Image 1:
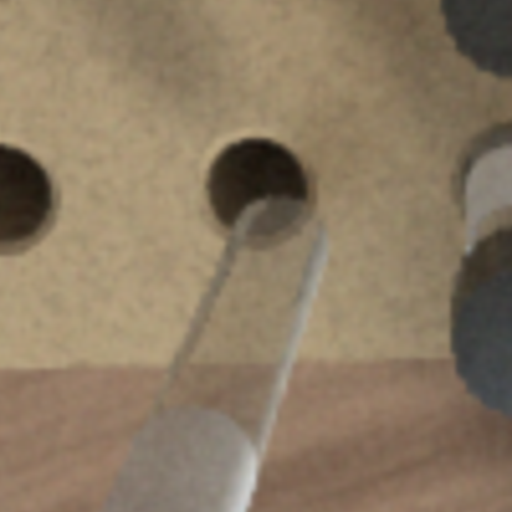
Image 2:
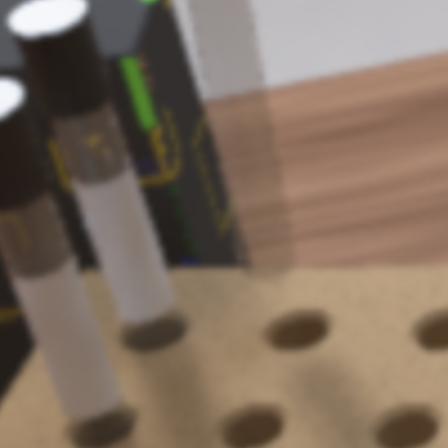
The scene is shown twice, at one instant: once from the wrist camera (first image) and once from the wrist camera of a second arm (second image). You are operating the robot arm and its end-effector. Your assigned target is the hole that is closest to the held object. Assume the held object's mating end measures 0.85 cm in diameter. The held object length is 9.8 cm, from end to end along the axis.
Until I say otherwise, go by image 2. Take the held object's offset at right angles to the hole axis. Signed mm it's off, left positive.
1.5 mm

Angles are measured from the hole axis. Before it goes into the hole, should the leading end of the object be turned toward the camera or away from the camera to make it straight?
away

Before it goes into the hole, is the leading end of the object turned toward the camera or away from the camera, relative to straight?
toward

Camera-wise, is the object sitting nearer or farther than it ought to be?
farther

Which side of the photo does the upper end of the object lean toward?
The right.

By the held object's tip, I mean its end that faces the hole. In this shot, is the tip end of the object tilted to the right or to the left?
It's tilted to the left.

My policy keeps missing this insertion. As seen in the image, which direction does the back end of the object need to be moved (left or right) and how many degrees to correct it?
Left, 5 degrees
